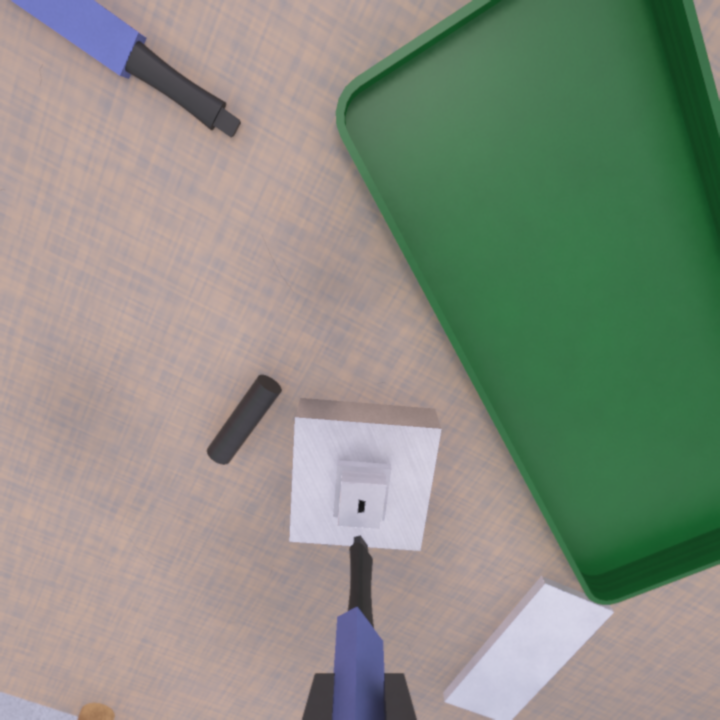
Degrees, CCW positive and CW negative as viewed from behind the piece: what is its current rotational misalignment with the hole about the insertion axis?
37°

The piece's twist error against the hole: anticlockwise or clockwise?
The twist error is anticlockwise.

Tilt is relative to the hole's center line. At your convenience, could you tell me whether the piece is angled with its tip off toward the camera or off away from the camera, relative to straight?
Away

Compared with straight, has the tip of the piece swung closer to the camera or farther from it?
farther
